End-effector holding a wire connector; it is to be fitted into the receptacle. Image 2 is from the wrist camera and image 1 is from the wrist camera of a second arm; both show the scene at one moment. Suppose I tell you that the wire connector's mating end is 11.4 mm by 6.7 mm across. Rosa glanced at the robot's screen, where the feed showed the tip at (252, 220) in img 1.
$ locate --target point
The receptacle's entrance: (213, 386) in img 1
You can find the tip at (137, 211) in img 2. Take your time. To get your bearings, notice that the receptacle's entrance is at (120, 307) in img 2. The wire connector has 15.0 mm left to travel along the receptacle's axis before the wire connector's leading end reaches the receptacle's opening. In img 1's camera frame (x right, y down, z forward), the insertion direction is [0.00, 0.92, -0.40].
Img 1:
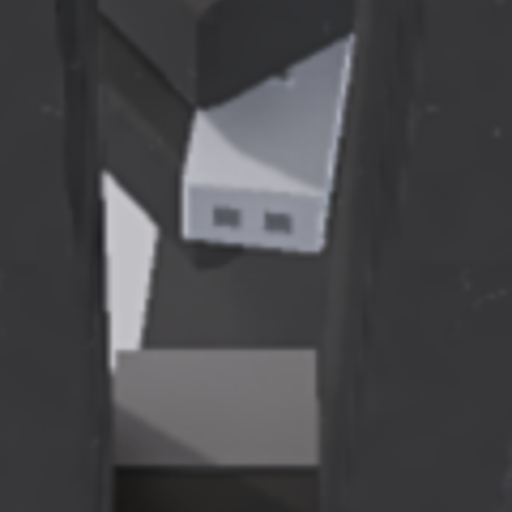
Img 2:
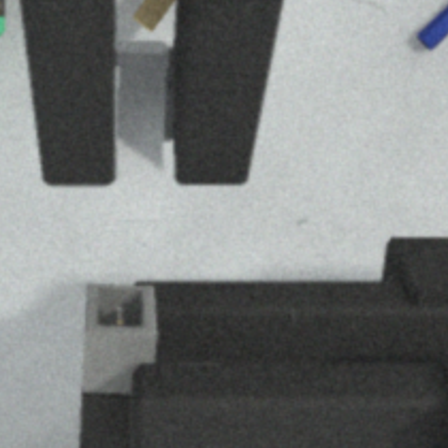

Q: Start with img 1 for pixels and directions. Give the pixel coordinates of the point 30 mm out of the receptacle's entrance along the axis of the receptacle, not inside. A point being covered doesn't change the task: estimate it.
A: (210, 90)

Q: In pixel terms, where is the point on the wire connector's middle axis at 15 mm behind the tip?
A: (276, 82)

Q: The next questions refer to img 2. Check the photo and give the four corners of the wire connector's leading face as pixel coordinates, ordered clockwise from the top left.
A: (115, 200), (158, 201), (161, 222), (115, 221)

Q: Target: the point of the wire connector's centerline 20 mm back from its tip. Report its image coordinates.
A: (141, 78)

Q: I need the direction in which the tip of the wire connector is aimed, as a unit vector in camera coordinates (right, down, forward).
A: [-0.01, 0.94, 0.35]

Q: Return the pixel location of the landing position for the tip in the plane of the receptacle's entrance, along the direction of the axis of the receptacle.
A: (131, 297)

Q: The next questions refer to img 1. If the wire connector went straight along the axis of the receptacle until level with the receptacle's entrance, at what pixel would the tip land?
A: (255, 374)

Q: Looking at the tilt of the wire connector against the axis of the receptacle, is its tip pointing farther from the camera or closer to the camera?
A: closer

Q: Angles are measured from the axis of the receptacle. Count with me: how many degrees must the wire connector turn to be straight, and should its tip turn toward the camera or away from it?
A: 3 degrees, away from the camera.

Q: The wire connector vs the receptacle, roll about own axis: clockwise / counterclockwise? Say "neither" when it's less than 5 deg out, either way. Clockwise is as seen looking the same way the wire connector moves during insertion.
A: neither

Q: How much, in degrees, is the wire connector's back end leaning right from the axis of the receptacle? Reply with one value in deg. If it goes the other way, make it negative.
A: 9

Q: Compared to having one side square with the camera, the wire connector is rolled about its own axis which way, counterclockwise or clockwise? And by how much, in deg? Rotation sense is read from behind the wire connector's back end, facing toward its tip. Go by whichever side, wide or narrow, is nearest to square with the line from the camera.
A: clockwise, 5 deg

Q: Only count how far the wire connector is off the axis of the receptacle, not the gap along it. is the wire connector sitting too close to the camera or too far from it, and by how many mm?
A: too close to the camera, 1.6 mm

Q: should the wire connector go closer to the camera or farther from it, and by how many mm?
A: farther from the camera, 1.6 mm
